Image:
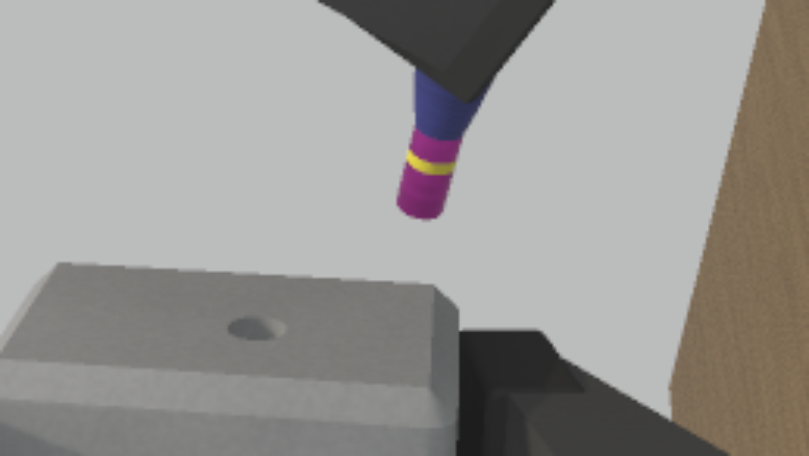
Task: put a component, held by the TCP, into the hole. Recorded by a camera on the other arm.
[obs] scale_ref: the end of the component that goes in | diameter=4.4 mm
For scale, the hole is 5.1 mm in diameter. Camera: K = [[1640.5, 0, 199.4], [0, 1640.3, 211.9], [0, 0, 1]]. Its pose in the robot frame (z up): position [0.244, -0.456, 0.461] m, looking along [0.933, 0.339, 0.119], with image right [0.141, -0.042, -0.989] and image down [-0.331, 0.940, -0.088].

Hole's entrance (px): (256, 328)
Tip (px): (419, 206)
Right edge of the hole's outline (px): (286, 329)
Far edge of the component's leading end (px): (419, 193)
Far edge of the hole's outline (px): (258, 316)
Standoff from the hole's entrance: 5.9 mm
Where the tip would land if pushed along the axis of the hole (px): (416, 266)

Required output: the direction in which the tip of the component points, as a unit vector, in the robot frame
[0.22, 0.97, 0.13]

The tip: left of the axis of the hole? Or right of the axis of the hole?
Right

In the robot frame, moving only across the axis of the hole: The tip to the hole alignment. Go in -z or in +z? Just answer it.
+z

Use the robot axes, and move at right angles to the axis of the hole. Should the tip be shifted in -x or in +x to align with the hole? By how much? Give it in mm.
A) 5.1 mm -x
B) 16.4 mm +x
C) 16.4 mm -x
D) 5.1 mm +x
C

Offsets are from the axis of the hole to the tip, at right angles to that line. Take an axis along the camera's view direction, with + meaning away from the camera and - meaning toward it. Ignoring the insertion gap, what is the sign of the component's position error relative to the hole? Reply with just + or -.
+

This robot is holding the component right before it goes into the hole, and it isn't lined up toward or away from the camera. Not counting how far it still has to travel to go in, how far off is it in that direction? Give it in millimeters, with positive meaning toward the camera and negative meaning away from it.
-15.8 mm

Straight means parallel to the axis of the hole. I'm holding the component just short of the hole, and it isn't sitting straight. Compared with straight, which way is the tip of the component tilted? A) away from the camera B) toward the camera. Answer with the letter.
A
